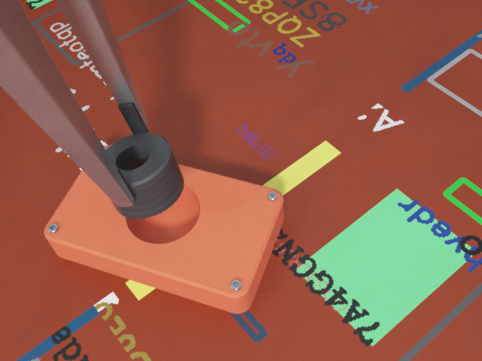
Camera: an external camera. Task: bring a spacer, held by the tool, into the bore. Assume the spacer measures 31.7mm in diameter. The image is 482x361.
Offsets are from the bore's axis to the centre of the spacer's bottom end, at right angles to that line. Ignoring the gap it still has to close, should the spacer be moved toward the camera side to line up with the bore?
No

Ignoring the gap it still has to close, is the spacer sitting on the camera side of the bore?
Yes

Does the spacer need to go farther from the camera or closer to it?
Farther from the camera, by 8 mm.

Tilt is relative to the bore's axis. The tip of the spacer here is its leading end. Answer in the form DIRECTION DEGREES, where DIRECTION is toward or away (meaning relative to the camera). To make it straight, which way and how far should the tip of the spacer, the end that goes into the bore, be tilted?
away 10.2

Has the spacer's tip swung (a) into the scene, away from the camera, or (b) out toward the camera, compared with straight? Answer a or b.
b

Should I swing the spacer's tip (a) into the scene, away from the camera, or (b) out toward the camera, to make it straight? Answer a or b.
a

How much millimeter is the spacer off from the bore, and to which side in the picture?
3 mm to the left

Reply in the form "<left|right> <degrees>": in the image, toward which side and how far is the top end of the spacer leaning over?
left 5.4

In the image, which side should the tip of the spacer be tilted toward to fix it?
Left
